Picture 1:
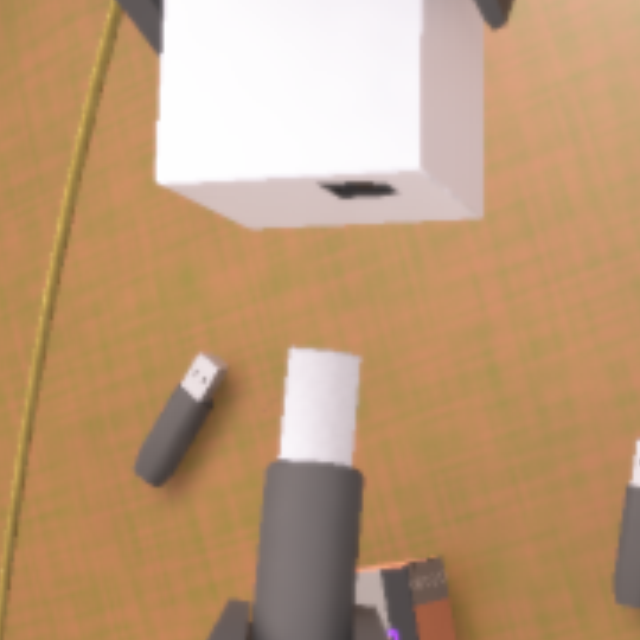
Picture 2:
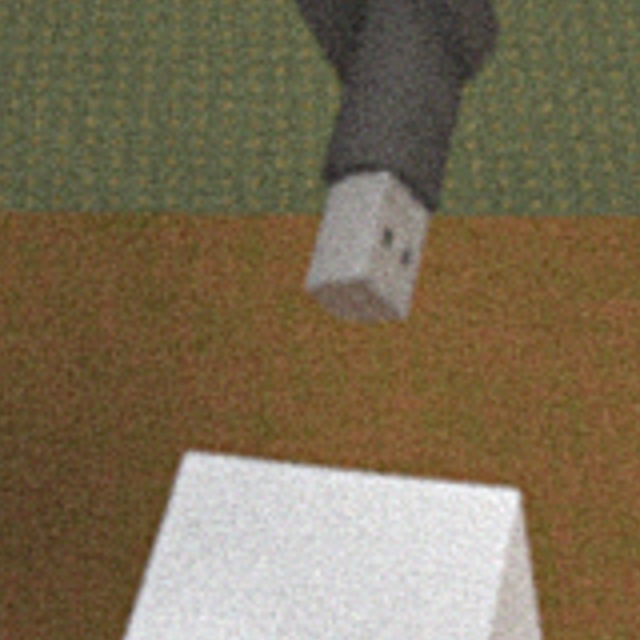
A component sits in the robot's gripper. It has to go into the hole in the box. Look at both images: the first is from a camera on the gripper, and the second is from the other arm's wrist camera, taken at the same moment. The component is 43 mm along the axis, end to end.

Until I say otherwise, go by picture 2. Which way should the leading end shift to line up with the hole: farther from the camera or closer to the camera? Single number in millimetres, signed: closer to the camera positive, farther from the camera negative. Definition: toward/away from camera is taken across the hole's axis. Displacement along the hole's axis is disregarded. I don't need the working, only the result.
-7
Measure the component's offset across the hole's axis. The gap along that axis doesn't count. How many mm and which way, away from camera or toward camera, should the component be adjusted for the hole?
7 mm away from the camera.
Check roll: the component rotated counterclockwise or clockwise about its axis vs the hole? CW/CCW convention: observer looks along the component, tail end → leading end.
clockwise
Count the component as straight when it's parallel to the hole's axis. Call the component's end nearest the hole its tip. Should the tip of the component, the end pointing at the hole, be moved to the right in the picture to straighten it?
No
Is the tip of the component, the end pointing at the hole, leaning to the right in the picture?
Yes
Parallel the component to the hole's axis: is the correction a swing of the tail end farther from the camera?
yes
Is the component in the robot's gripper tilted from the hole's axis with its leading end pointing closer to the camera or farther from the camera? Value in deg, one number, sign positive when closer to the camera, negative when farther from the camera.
-8.6
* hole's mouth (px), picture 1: [361, 189]
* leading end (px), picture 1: [324, 359]
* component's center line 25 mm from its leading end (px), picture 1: [304, 596]
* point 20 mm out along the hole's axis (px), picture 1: [358, 370]
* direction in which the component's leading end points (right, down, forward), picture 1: [0.07, -0.92, 0.39]
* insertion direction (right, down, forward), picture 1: [0.01, -0.97, 0.25]
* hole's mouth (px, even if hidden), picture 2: [299, 509]
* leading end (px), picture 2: [352, 302]
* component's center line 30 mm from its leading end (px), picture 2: [414, 48]
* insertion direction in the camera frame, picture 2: [-0.20, 0.73, -0.65]
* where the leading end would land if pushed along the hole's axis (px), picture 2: [303, 473]
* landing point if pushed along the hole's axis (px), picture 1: [328, 178]
